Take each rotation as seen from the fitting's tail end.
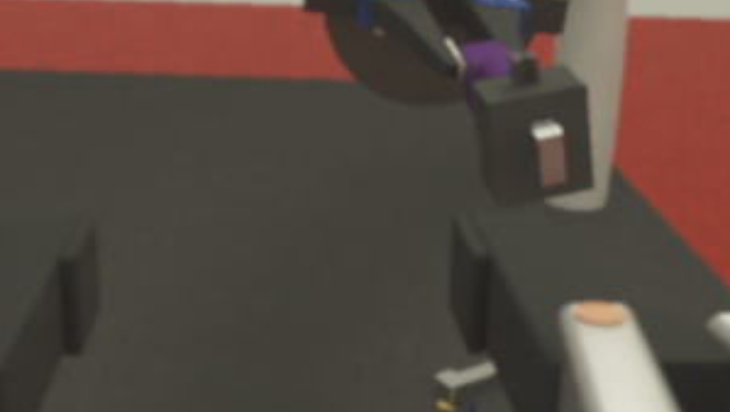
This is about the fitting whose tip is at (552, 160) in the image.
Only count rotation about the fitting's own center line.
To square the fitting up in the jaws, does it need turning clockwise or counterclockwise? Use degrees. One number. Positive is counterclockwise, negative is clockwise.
16

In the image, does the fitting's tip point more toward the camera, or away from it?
toward
